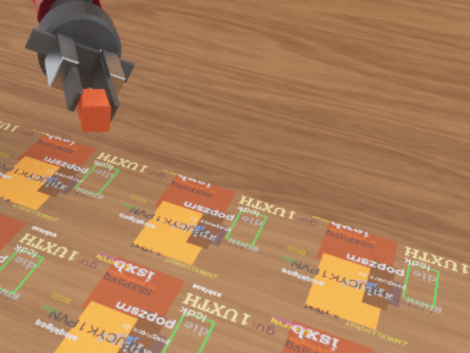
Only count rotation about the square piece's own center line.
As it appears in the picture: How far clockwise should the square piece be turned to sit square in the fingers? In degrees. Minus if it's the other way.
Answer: 21
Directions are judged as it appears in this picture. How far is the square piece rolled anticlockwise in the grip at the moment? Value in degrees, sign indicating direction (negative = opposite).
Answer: 21
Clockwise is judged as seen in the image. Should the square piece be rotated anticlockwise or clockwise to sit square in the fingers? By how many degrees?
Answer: Clockwise, 21°
